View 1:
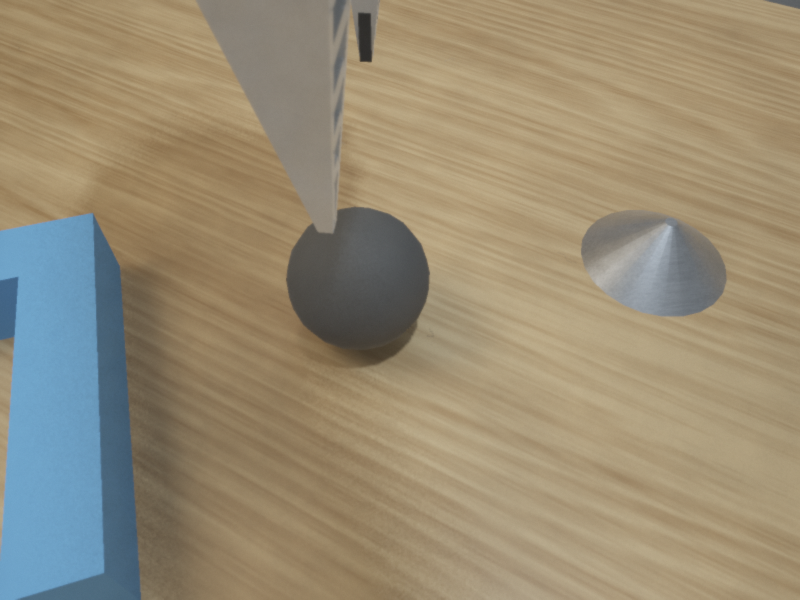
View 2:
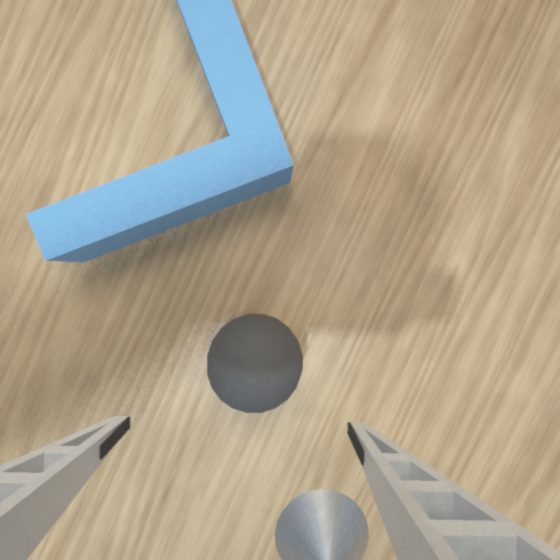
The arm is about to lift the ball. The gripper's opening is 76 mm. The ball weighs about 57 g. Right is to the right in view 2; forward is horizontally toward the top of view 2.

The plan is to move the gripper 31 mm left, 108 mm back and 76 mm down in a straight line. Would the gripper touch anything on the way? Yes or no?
No
